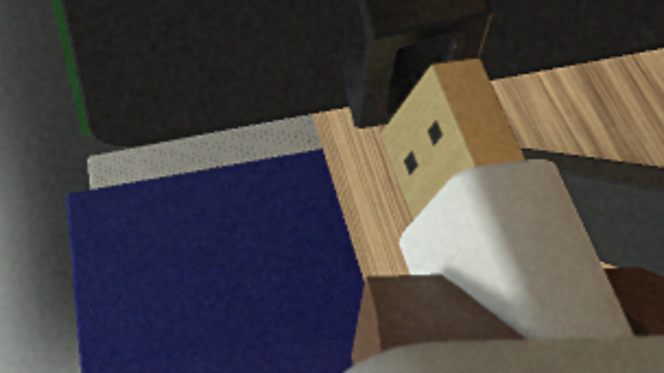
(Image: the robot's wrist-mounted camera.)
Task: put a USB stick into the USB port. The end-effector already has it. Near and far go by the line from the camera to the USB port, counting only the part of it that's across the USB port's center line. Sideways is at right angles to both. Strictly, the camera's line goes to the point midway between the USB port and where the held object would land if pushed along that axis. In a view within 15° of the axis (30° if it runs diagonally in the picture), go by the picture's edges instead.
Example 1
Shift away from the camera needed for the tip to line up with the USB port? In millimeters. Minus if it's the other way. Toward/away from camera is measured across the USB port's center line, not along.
0
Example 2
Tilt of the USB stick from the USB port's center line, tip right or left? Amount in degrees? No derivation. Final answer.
left, 6°
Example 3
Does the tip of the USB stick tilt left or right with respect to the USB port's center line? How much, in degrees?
left, 6°
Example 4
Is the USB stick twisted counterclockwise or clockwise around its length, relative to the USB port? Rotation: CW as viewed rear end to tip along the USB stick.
clockwise
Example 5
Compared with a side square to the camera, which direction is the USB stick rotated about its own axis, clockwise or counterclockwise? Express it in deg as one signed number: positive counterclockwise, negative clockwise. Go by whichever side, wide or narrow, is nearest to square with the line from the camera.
-32
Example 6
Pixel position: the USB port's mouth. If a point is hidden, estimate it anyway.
[418, 77]
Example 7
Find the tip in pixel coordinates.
[427, 96]
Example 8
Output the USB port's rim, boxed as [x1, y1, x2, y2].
[383, 35, 457, 114]
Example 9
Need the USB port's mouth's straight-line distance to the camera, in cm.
14.2 cm
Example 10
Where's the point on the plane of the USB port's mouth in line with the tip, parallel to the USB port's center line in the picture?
[421, 76]
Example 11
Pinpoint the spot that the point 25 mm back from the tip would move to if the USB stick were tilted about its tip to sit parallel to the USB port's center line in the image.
[489, 330]
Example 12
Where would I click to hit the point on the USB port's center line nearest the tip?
[424, 97]
